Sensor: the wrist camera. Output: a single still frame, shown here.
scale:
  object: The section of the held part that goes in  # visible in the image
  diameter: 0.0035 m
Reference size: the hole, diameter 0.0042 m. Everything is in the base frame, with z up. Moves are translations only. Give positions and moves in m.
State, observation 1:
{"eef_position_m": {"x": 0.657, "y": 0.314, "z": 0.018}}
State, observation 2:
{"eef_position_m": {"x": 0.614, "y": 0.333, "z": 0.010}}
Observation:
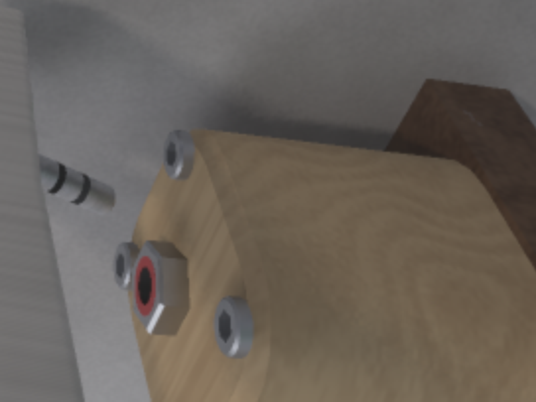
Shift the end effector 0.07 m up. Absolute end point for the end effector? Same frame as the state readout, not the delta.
{"x": 0.614, "y": 0.333, "z": 0.080}
